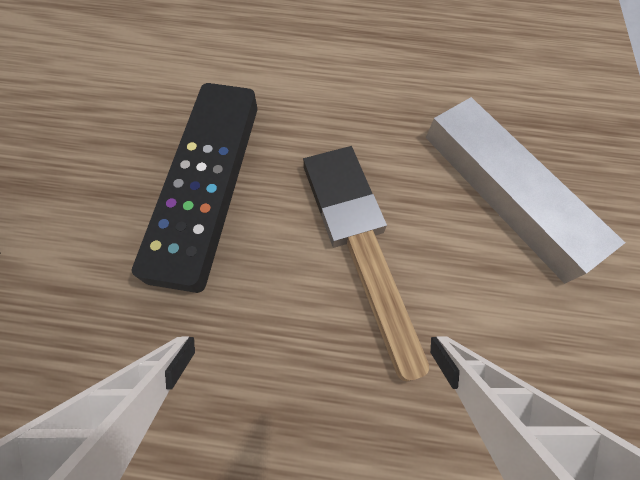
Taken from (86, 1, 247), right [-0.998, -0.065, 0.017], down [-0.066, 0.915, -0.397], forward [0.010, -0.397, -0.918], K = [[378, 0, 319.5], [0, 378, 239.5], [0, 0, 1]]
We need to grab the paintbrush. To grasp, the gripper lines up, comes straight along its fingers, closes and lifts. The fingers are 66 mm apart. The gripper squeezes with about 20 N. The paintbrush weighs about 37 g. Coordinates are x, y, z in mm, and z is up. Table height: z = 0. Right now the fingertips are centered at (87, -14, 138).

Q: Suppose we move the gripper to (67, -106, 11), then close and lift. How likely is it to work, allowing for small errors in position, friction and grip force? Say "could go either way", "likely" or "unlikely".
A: could go either way

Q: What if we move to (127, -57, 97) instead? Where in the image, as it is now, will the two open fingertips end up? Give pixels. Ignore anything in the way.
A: (147, 249) and (303, 250)

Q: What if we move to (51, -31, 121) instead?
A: (324, 307) and (518, 308)

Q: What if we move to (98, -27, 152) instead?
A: (147, 282) and (402, 282)

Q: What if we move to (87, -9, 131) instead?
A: (198, 368) and (424, 368)

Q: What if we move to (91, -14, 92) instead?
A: (219, 360) and (388, 360)

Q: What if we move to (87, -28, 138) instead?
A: (203, 298) and (428, 298)

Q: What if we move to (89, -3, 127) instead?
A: (191, 390) and (414, 390)

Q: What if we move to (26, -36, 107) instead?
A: (392, 307) and (565, 308)
